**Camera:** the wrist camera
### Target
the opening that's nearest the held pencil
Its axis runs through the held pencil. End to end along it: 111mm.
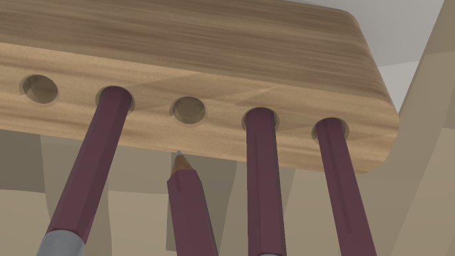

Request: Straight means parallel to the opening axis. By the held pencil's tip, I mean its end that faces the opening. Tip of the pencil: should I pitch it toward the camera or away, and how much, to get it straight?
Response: Toward, 5.8°
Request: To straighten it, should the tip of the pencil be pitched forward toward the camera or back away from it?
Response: The tip should be pitched forward toward the camera.
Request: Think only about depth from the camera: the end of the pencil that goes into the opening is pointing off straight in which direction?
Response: Away from the camera
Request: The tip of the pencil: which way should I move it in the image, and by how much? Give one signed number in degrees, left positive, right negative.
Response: -11.3°
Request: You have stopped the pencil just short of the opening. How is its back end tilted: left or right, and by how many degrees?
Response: Right, 11.3°
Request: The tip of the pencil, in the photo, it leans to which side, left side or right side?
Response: left
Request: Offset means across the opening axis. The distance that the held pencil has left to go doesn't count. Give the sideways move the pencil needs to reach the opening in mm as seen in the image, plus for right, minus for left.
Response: +1 mm
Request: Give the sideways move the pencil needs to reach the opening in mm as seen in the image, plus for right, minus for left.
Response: +1 mm
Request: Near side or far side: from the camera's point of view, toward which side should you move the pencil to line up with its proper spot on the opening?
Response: Near side
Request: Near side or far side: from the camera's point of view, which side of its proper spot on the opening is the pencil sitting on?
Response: Far side
